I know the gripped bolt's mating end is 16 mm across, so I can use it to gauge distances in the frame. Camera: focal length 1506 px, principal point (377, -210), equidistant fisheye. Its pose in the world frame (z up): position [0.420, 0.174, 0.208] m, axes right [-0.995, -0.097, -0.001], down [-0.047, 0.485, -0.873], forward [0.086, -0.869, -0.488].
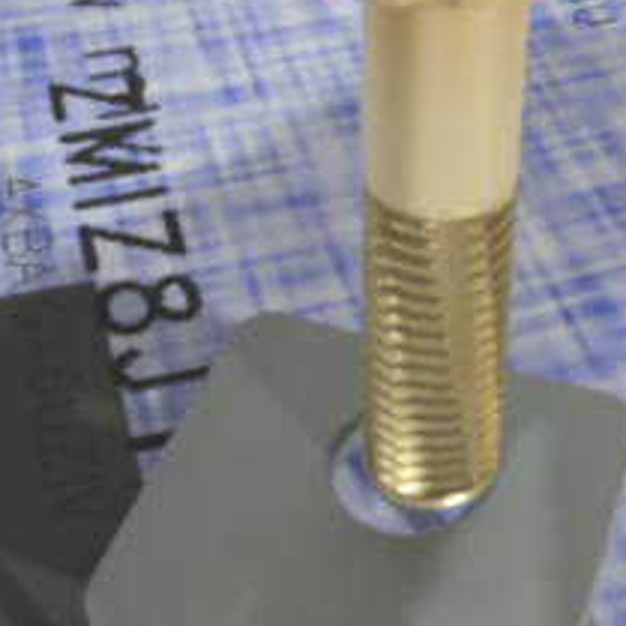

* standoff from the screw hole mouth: 0.24 cm
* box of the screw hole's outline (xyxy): [332, 410, 480, 527]
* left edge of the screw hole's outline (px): (332, 464)
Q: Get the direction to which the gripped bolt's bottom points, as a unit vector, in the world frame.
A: [-0.01, 0.10, -0.99]
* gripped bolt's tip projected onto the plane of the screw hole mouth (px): (429, 472)
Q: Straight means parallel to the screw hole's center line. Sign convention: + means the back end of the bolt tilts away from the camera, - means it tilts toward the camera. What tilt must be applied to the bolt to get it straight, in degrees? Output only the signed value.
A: -5.8
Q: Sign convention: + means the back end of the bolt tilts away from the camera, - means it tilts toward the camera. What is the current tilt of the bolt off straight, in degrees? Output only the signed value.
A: +5.8
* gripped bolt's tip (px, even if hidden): (430, 461)
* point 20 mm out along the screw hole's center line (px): (409, 364)
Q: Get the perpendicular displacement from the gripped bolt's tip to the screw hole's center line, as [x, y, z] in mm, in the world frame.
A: [2.8, -0.5, 0.0]
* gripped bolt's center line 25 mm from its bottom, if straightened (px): (435, 326)
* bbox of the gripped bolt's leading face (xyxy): [368, 417, 491, 507]
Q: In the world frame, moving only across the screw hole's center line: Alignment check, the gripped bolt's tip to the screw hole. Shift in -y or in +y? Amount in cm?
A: 0.05 cm -y
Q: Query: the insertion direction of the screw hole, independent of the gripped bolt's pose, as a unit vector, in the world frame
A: [0.00, 0.00, -1.00]
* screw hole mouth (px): (406, 467)
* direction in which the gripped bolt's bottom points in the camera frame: [0.00, 0.92, 0.40]
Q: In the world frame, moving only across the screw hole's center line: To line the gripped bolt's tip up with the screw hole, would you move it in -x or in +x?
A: +x
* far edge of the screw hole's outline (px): (409, 410)
